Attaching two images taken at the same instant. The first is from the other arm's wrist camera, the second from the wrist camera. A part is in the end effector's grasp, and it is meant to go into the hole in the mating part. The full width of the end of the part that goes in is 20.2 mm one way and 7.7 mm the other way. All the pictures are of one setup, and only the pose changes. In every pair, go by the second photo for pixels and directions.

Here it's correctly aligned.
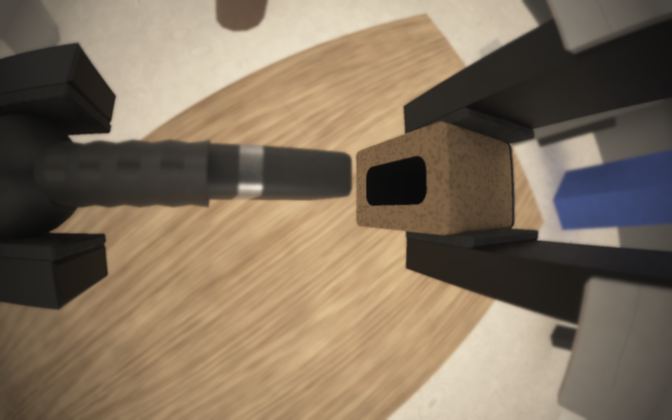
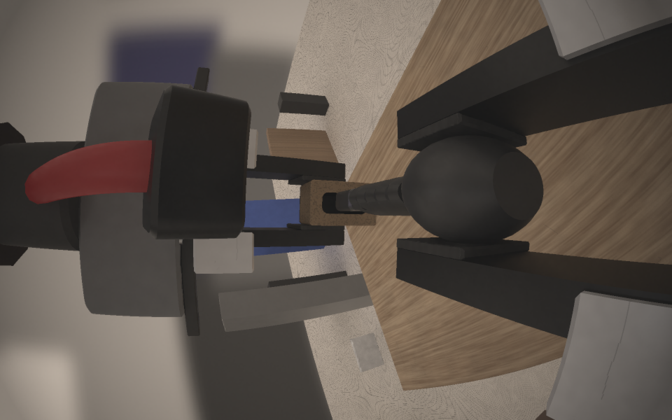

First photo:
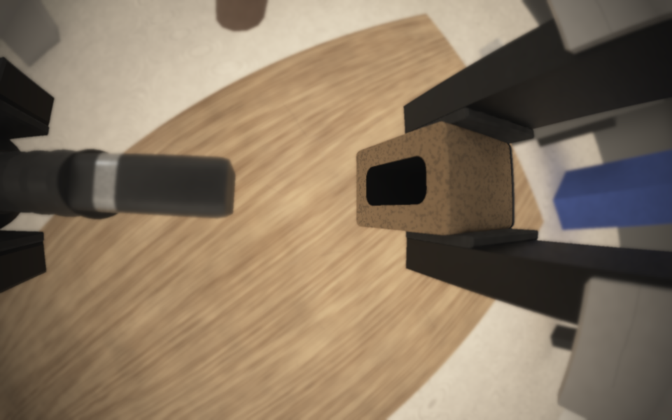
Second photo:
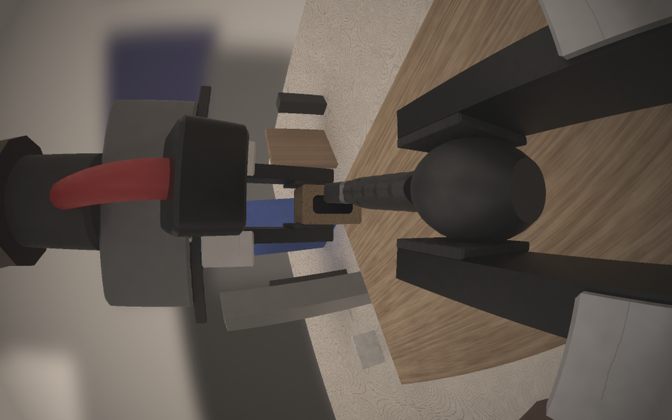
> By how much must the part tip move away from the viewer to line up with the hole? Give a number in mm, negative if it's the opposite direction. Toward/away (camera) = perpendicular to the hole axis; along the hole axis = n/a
5
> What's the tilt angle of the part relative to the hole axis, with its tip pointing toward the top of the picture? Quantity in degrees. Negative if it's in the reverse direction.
4
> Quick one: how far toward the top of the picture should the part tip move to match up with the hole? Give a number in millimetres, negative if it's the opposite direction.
-4
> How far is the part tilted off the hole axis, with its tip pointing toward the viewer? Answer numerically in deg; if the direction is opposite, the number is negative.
6

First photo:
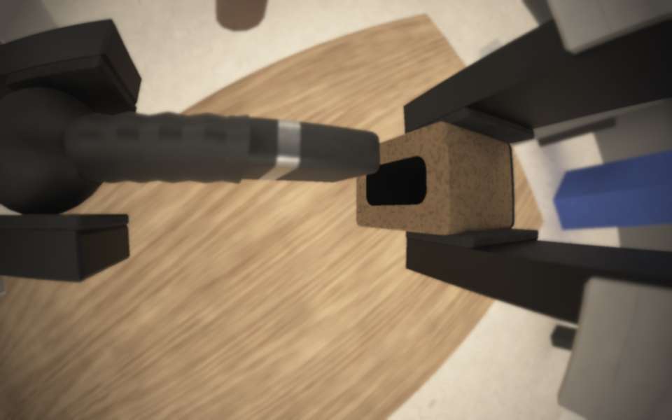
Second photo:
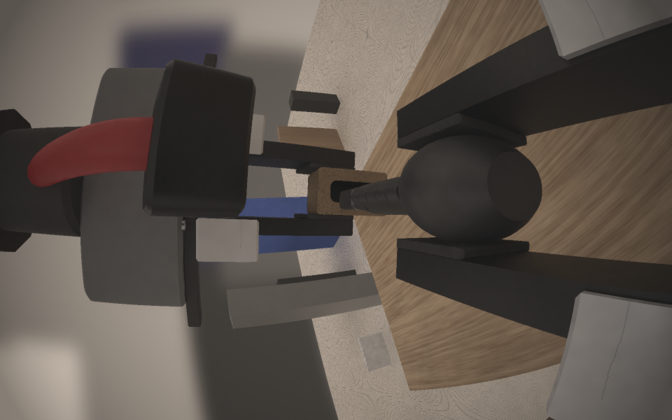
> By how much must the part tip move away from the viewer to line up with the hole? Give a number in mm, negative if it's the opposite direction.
1
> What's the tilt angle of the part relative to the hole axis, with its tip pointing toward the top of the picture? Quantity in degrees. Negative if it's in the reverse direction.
0
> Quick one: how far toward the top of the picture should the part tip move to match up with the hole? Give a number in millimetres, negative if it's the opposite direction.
4
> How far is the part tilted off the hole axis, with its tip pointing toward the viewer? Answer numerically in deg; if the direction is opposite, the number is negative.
0
